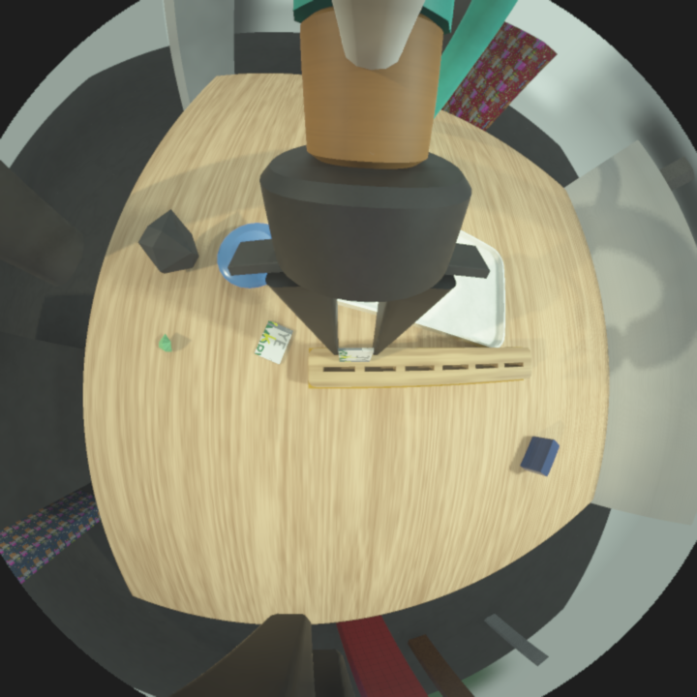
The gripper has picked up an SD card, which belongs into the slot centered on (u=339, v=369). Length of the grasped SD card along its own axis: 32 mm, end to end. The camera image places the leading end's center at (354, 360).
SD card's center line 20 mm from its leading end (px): (355, 354)
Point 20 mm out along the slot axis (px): (338, 368)
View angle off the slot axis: 2°
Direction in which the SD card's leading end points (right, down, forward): [0.00, 0.29, 0.96]
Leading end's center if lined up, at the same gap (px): (339, 369)
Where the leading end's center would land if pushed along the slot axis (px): (354, 360)

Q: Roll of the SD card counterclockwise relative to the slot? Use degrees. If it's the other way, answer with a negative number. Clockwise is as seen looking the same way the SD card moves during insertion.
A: 0

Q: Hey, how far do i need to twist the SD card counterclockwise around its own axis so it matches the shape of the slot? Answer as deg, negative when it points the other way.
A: 0

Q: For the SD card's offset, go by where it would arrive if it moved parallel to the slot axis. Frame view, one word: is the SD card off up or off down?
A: up

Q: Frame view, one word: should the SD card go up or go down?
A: down

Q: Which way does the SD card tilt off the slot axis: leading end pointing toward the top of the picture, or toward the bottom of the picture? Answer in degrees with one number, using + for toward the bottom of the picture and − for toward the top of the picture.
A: 10

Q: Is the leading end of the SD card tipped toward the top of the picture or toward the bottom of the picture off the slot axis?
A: Down
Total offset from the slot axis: 14.1 mm
